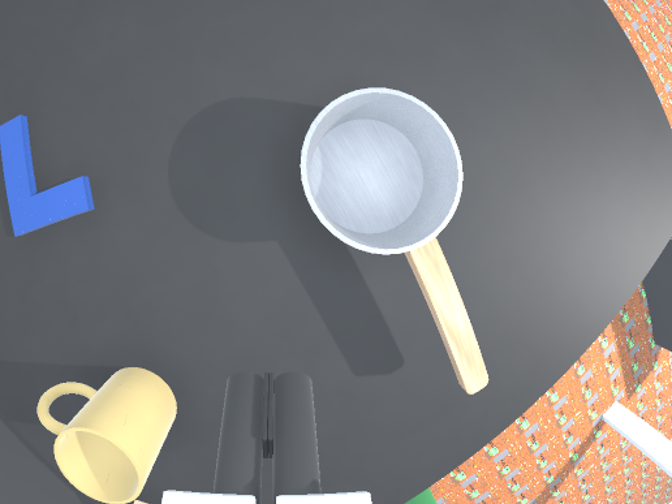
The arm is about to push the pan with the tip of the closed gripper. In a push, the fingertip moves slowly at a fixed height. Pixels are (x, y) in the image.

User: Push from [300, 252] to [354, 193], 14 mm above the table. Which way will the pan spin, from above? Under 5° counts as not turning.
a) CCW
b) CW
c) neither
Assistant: b
